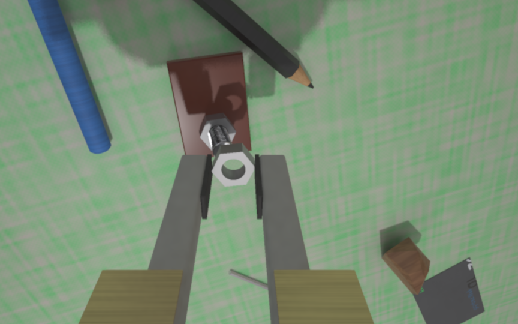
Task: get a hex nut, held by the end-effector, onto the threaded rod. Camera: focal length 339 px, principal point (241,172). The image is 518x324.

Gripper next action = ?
Tilt the hex nut's rear end 9.6° right, pivoting on its leading end. Move the hex nut 2.9 mm left and 2.6 mm towards the camera. Then guide it straight on.
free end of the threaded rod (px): (223,151)
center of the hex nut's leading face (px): (233,159)
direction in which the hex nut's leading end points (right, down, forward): [-0.02, -0.52, 0.85]
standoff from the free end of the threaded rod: 5.4 mm
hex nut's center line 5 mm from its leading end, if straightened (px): (235,165)
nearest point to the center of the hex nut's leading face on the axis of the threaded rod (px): (225,157)
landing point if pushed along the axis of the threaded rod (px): (231,154)
